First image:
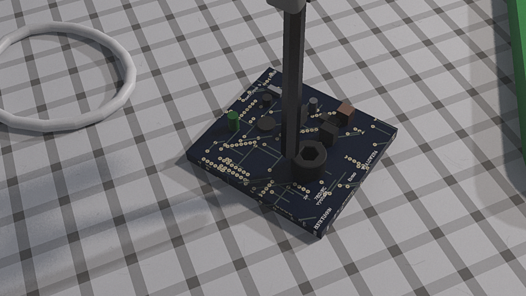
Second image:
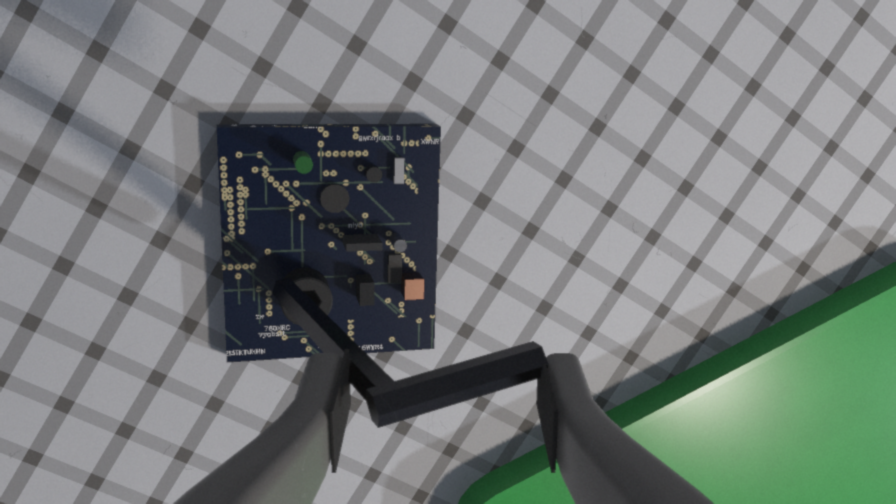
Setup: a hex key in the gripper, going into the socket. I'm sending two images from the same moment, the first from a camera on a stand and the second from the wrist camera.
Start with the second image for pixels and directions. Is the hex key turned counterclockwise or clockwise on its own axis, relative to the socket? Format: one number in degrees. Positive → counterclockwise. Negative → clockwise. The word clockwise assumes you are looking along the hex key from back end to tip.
8
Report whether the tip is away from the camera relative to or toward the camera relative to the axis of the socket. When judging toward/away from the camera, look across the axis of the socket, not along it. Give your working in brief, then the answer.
The second image: tip at [284, 289], socket at [307, 302]
The first image: tip at [289, 153], socket at [308, 153]
Let g be the gap along the axis, d the offset away from the second image's camera, and s the offset to the right in the second image
s ≈ -4.9 mm
In the second image it looks -4.6 mm out along the axis: 0.35 g + 0.94 d + 0.03 s = -4.6
In the first image it looks -0.6 mm out along the axis: 0.6 g - 0.27 d + 0.75 s = -0.6
Solving: g = 2.6 mm, d = -5.7 mm
Answer: toward
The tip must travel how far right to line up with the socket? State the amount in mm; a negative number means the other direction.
4.9
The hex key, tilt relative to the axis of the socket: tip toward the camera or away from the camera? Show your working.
Tip at [284, 289]
50 mm back along its center line: [339, 347]
If it were straight, that would be at [299, 370]
The difference has a component of 11.8 px toward the camera
At about 4.57 px/mm, that's 11.8 / 4.57 = 2.6 mm
Its back end leans asin(2.6 / 50) = 3° that way, so its tip points away from the camera
Answer: away
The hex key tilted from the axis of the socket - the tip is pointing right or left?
left
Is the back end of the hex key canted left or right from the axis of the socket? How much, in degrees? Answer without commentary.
right, 10 deg
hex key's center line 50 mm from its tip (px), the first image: [294, 34]
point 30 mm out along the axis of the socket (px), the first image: [311, 98]
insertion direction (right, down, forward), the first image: [0.04, 0.61, 0.79]
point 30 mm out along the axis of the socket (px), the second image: [318, 347]
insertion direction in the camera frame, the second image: [-0.23, -0.28, 0.93]
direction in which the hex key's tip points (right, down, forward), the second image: [-0.39, -0.19, 0.90]
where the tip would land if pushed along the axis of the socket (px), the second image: [283, 286]
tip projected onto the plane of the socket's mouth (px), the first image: [289, 157]
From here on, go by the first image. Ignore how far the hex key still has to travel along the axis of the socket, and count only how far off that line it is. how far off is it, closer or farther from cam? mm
closer, 2.5 mm
